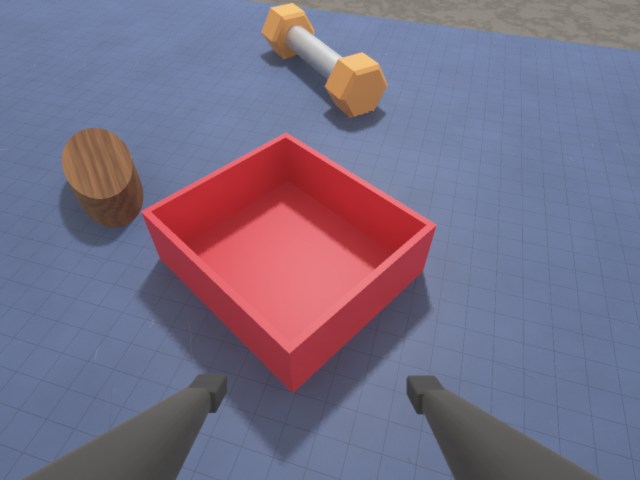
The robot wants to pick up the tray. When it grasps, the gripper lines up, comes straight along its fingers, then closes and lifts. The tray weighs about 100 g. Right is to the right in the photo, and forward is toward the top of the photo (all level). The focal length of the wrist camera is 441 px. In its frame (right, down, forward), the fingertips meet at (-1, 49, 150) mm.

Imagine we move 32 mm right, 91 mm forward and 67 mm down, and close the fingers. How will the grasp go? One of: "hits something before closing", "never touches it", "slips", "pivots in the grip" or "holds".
holds
